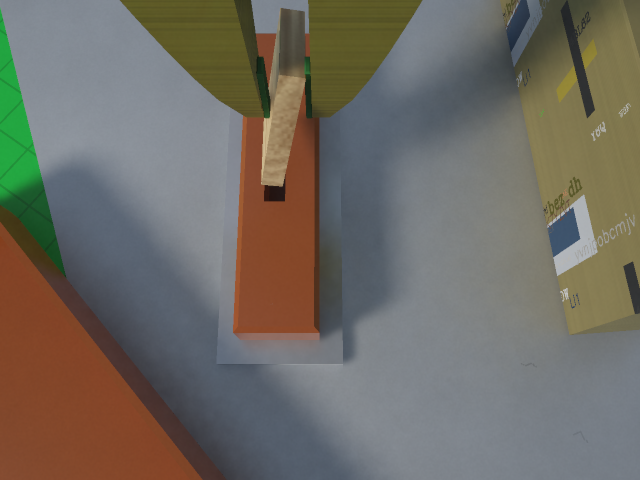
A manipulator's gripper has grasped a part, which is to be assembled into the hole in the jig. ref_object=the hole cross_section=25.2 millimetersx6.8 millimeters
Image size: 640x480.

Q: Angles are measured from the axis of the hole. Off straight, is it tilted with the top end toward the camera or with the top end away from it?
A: Top away
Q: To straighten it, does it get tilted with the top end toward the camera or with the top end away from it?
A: Top toward
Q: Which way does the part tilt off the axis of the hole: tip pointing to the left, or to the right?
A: left
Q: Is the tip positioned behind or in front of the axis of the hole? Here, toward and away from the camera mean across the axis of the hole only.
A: in front
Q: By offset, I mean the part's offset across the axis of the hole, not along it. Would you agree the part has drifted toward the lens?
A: Yes
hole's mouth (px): (275,165)
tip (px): (272,153)
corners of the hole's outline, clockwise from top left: (266,131), (286,131), (285,201), (263,201)
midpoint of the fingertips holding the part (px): (288,110)
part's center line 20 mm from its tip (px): (280,108)
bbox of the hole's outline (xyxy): [263, 131, 286, 201]
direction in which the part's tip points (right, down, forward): [-0.18, 0.51, 0.84]
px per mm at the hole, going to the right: 3.0
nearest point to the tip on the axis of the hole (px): (272,150)
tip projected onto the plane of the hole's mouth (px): (275,168)
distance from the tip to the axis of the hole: 1 mm
